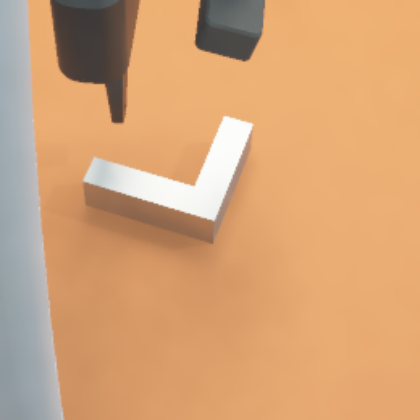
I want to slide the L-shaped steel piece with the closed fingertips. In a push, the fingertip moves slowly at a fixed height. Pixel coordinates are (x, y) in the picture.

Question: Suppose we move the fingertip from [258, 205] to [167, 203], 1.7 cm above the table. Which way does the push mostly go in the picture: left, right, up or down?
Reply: left

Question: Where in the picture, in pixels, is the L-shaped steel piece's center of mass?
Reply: [182, 187]

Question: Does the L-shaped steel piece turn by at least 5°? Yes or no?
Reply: Yes
